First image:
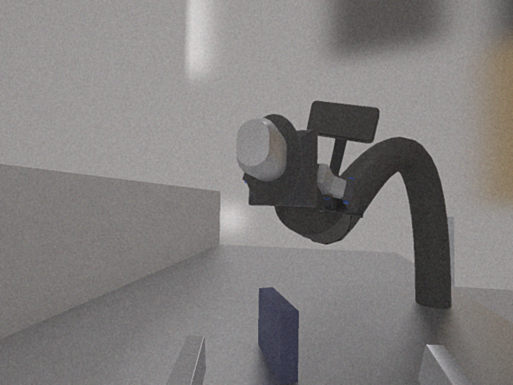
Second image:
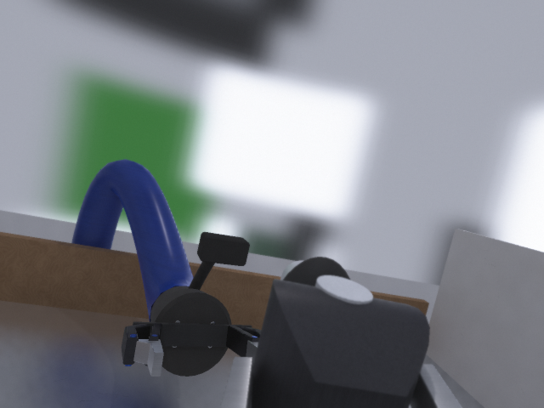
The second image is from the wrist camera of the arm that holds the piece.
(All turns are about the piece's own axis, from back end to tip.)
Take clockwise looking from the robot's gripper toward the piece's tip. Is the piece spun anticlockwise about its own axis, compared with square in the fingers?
No
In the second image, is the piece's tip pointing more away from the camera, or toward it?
Away
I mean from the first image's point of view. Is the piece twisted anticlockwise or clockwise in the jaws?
Anticlockwise
